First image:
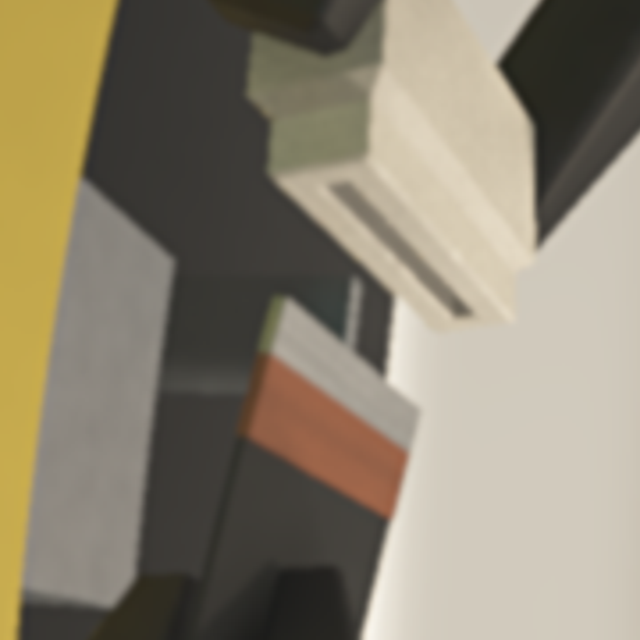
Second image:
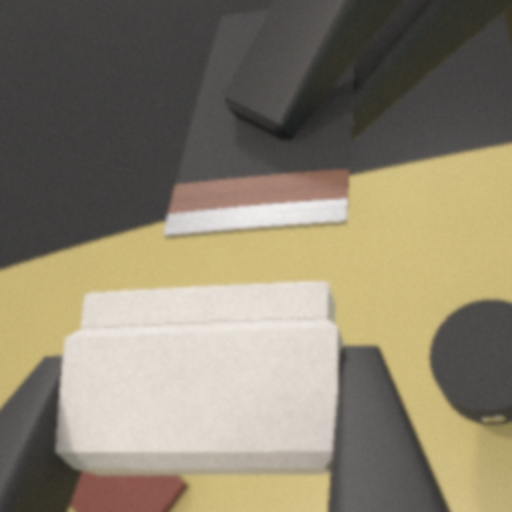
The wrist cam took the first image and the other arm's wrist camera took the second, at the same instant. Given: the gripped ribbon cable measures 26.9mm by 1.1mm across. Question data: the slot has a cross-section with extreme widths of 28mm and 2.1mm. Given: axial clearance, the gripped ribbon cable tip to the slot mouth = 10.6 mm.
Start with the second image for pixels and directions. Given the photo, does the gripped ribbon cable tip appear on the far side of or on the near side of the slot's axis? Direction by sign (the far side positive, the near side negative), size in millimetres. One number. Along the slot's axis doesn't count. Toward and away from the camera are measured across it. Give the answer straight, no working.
0
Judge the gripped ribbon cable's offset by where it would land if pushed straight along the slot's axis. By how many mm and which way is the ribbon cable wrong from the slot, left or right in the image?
6 mm right
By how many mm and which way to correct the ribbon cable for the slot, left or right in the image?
6 mm left
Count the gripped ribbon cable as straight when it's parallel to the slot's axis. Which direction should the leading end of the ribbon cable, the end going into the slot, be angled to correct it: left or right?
right
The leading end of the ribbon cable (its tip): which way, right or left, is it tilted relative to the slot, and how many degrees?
Left, 3.8°
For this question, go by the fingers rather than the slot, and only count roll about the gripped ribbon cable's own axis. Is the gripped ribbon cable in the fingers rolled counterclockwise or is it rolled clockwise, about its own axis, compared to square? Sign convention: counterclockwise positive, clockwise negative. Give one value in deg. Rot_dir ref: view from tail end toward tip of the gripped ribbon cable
+11.4
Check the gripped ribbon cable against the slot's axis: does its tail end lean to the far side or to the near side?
far side
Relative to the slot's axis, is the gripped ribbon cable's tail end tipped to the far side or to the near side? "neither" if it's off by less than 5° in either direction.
far side
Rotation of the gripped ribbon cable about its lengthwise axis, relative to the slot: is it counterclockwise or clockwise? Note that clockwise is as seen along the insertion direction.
clockwise
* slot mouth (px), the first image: (406,258)
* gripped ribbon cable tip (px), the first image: (356,359)
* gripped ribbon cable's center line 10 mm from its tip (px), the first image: (323,482)
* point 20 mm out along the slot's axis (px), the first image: (404,489)
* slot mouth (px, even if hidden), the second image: (208,296)
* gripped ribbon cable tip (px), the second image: (253,229)
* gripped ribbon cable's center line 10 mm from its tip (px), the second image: (260,178)
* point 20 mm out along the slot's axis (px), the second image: (219,168)
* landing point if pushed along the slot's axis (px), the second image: (249,299)
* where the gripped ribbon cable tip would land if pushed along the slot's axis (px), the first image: (359,237)
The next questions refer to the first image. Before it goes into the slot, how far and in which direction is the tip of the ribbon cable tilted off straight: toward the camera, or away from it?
6.5° toward the camera
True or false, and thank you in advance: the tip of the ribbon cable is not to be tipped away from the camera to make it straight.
False
